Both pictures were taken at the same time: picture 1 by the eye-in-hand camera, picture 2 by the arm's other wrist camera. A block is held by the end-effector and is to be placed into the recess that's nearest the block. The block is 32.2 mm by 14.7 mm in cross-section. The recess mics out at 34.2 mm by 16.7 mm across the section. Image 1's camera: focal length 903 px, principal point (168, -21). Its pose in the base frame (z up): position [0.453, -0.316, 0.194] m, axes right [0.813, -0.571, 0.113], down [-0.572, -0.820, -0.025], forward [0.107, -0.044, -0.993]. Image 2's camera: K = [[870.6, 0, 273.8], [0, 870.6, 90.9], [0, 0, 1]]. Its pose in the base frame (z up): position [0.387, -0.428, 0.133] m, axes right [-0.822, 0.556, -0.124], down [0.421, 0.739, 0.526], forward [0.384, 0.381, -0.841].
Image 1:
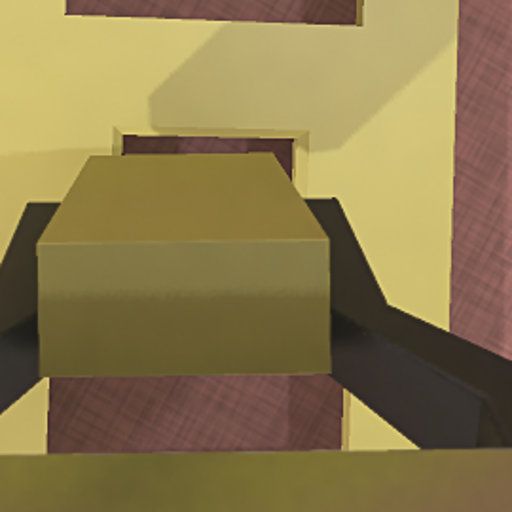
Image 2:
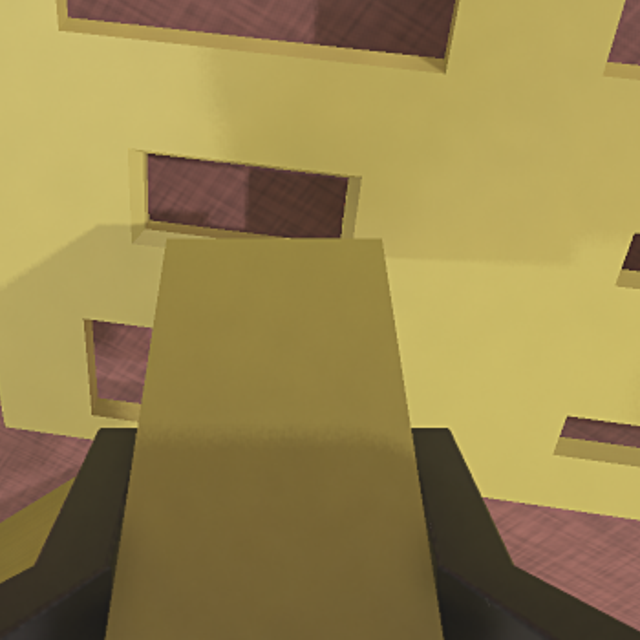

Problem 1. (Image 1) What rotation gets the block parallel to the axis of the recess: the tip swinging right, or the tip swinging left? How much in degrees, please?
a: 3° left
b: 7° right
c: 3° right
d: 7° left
d
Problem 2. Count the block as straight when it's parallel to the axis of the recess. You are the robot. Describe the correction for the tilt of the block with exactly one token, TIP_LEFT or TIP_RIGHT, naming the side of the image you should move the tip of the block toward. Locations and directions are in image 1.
TIP_LEFT
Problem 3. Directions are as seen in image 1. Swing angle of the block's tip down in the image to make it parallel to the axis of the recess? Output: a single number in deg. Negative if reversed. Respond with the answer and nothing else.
0
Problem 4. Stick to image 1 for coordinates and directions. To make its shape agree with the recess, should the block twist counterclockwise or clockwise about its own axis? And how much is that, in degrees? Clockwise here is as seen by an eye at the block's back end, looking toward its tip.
Clockwise, 3°
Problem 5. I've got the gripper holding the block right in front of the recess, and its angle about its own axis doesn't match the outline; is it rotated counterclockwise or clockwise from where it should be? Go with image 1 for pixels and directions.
It's rotated 3° counterclockwise from where it should be.
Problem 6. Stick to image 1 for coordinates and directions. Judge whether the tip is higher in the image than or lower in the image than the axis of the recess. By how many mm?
Higher, 0.4 mm
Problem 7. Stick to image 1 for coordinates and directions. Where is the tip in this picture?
(181, 195)
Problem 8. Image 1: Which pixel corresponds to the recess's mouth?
(210, 182)
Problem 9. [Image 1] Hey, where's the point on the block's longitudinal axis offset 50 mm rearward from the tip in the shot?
(183, 281)
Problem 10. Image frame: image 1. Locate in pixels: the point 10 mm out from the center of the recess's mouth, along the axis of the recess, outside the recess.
(219, 193)
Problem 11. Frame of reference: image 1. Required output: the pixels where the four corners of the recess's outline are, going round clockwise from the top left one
(123, 136), (299, 140), (296, 227), (119, 225)
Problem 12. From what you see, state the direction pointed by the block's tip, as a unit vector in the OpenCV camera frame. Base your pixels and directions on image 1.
[0.01, 0.03, 1.00]
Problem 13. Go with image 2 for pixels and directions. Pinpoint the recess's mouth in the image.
(241, 211)
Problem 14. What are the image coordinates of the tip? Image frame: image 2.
(274, 273)
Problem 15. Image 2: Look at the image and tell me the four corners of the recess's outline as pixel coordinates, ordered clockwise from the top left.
(140, 159), (348, 185), (338, 261), (142, 236)
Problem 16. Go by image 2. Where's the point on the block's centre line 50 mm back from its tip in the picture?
(274, 611)
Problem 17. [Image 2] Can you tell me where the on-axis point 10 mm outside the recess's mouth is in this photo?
(231, 252)
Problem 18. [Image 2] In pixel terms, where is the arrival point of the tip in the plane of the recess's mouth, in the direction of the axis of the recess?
(284, 217)
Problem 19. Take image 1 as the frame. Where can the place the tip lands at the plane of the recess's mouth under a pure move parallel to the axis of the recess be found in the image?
(173, 181)
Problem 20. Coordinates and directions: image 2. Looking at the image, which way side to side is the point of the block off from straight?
Left
